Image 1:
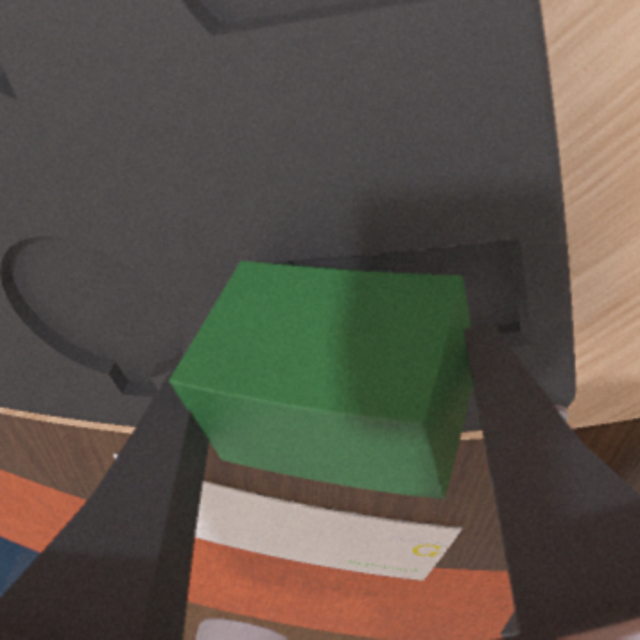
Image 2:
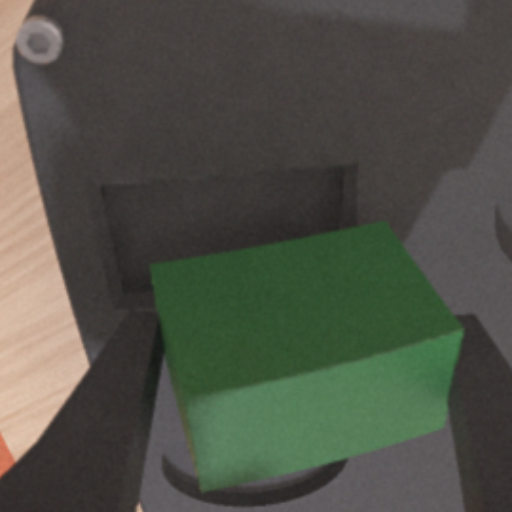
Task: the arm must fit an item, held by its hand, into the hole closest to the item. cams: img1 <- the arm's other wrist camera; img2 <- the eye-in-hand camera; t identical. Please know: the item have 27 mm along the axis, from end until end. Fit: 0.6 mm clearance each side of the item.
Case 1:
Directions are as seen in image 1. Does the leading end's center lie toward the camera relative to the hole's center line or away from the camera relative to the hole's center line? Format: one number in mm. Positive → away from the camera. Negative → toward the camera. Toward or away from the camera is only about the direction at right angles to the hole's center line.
-4.3
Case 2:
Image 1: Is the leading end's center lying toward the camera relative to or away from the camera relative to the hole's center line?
Toward
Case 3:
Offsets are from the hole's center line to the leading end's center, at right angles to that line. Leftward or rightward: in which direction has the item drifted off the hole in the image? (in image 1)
Leftward
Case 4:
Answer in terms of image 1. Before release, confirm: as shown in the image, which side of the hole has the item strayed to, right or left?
Left
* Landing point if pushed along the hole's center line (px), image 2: [268, 267]
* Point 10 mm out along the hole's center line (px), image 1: [402, 350]
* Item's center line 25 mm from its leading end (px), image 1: [311, 437]
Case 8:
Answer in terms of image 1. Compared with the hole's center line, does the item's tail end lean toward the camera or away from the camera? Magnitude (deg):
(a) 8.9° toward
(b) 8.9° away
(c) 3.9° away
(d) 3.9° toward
c
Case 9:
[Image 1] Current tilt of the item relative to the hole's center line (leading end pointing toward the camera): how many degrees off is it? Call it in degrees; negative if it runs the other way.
3.9
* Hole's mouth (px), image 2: [228, 243]
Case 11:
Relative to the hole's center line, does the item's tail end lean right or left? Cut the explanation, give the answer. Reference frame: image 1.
Left
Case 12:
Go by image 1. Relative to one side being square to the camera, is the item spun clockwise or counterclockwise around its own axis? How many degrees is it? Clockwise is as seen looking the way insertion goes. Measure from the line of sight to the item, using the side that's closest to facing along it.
Counterclockwise, 24.7°
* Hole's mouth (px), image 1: [407, 308]
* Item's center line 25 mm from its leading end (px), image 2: [325, 410]
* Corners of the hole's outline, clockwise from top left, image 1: [285, 268], [508, 247], [521, 339], [321, 354]
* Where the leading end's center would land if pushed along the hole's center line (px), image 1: [365, 286]
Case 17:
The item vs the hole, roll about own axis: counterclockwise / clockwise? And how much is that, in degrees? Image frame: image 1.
Clockwise, 1.7°
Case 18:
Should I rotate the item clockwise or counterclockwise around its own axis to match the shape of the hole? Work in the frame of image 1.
Counterclockwise
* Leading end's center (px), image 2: [273, 296]
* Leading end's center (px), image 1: [360, 316]
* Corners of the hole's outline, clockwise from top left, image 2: [98, 192], [345, 173], [344, 282], [122, 301]
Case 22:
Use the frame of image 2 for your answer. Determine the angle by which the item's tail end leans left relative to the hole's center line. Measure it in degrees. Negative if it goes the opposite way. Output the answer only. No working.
-9.9
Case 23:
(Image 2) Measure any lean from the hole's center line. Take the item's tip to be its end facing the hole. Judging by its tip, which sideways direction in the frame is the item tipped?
Left
